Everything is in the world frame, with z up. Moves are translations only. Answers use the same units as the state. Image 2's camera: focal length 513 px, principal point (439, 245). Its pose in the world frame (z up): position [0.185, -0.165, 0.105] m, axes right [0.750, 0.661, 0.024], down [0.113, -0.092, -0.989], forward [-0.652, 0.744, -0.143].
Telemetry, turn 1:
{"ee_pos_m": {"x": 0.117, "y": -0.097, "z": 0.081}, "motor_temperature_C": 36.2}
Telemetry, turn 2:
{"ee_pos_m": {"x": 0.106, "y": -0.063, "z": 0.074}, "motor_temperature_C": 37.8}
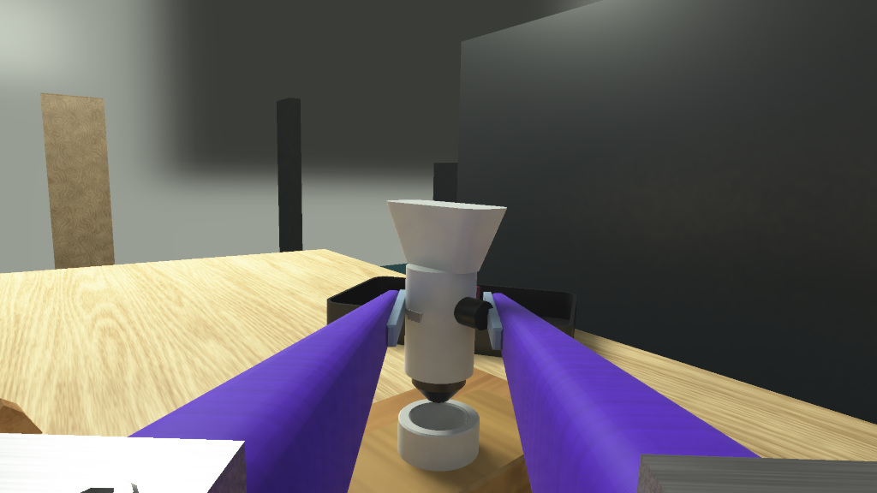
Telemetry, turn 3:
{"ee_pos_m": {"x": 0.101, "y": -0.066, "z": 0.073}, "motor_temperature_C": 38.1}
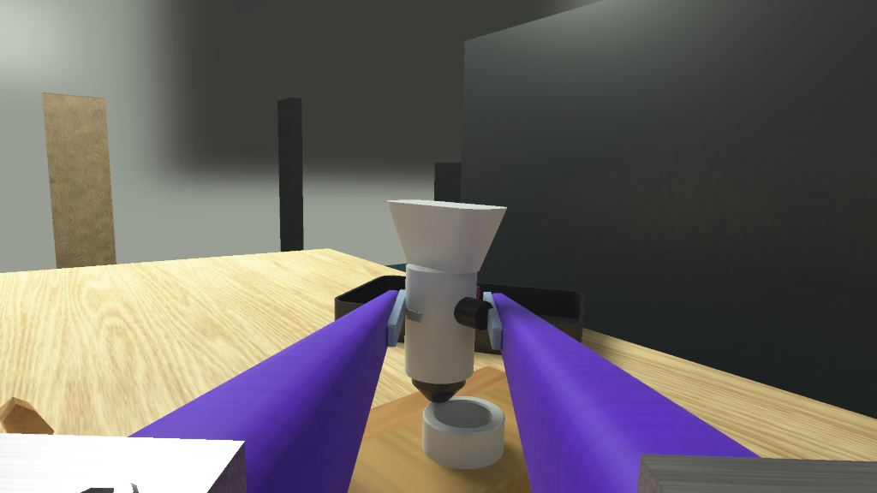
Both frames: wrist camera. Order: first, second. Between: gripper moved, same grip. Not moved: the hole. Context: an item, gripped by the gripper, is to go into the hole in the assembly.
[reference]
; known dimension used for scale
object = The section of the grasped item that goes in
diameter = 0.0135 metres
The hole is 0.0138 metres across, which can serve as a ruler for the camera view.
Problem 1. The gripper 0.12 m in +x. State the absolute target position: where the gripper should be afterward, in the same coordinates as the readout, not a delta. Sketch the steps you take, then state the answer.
Now at {"x": 0.101, "y": -0.066, "z": 0.073}
Move by {"x": 0.120, "y": 0.000, "z": 0.000}
x: 0.101 + 0.120 = 0.221
y: -0.066 + 0.000 = -0.066
z: 0.073 + 0.000 = 0.073
Answer: {"x": 0.221, "y": -0.066, "z": 0.073}
